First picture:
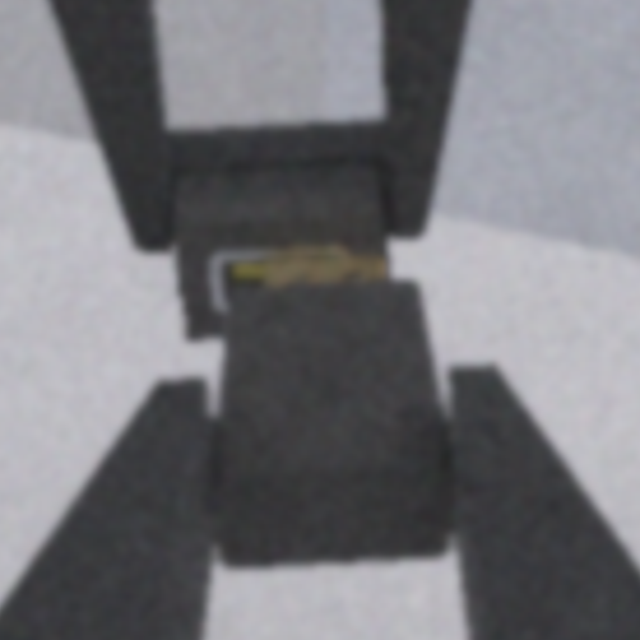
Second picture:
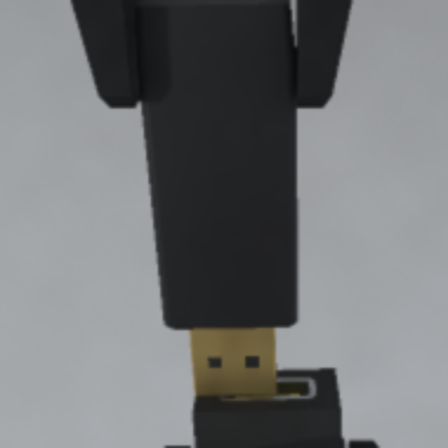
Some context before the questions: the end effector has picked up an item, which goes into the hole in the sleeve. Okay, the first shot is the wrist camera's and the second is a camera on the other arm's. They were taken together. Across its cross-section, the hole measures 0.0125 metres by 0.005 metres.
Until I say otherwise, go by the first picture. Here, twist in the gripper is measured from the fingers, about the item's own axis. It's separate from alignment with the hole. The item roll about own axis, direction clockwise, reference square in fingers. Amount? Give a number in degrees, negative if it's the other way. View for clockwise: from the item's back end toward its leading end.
0

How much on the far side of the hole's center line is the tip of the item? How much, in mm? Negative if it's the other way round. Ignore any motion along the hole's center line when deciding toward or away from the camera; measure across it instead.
0.0

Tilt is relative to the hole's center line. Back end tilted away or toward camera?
toward

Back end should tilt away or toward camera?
away

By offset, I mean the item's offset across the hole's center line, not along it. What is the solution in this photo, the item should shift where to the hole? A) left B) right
A
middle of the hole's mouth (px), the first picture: (281, 279)
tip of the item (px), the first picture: (325, 279)
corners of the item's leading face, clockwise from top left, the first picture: (266, 261), (383, 255), (384, 296), (268, 302)
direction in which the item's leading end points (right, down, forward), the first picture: [-0.05, -0.32, 0.95]
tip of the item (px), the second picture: (236, 387)
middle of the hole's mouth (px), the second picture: (267, 389)
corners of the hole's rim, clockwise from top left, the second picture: (225, 383), (309, 380), (310, 395), (223, 398)
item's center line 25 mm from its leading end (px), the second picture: (227, 227)
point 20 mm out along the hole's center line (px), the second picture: (261, 259)
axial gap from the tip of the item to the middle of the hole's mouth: 0.4 mm
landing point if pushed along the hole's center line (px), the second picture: (236, 390)
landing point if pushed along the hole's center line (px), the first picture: (325, 277)
